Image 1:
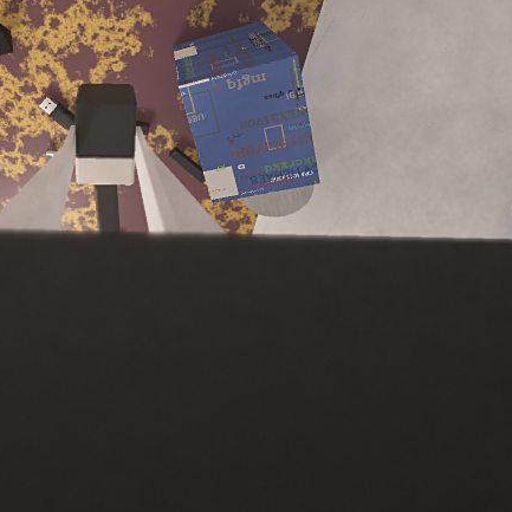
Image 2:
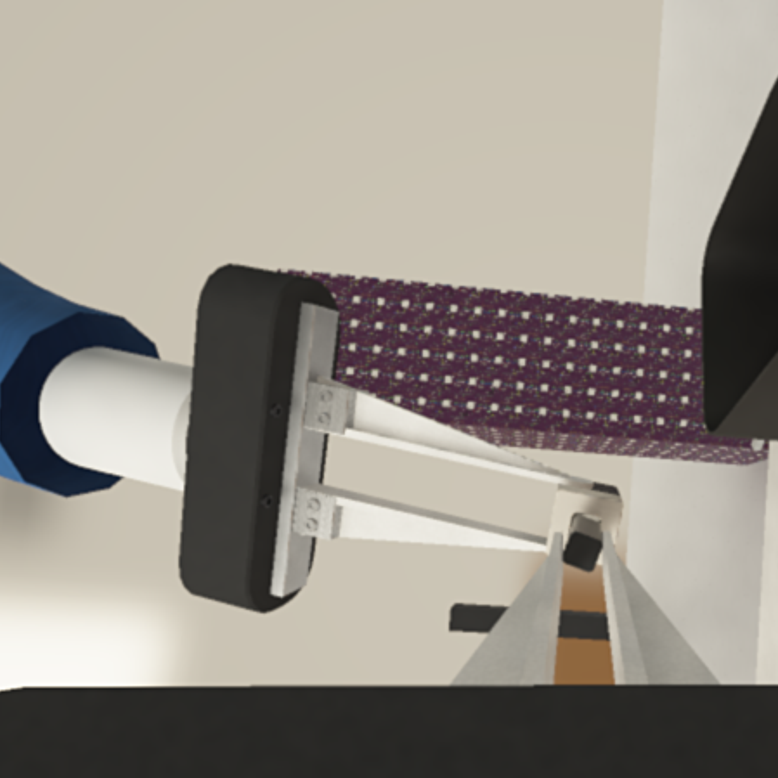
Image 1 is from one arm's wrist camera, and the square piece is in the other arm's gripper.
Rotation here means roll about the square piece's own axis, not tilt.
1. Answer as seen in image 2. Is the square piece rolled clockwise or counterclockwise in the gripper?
clockwise
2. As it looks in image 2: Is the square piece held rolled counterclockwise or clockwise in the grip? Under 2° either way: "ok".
clockwise
